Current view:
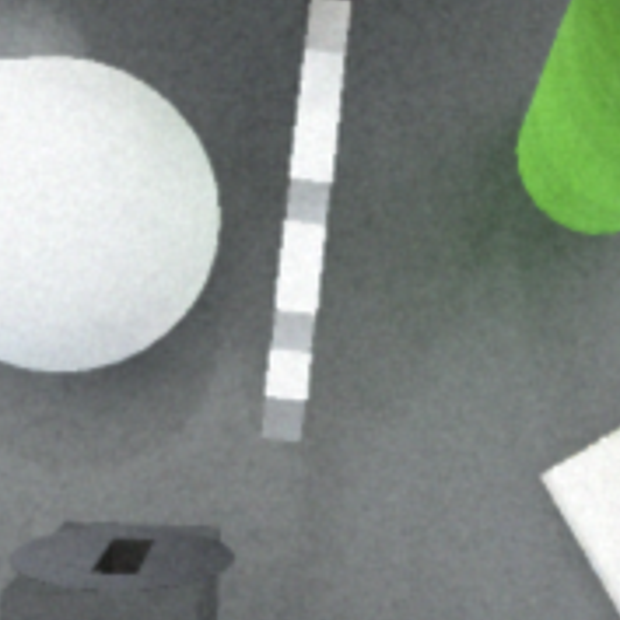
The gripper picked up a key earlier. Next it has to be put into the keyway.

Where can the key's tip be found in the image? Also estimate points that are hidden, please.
(280, 436)

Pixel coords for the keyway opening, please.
(124, 556)

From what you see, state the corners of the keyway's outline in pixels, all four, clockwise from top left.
(112, 538), (155, 540), (137, 575), (89, 574)

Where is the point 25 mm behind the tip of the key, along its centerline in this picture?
(326, 41)

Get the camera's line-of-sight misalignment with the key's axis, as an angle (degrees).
80°

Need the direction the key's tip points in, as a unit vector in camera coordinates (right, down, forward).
[-0.12, 0.99, 0.04]

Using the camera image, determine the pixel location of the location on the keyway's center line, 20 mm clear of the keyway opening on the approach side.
(137, 222)

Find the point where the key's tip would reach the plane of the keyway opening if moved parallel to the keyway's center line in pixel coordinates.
(275, 544)

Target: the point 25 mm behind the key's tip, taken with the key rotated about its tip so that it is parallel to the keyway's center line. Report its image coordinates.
(299, 38)

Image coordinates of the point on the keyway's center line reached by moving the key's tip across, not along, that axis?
(128, 441)

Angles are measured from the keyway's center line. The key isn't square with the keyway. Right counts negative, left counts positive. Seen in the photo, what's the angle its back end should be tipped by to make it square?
4°

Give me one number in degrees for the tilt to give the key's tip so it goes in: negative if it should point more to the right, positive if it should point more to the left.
-4°

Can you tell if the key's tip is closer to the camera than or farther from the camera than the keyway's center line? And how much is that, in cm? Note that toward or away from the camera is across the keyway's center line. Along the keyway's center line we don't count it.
farther, 0.29 cm

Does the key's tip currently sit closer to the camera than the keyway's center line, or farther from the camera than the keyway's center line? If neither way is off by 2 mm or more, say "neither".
farther

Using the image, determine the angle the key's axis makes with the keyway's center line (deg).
4°
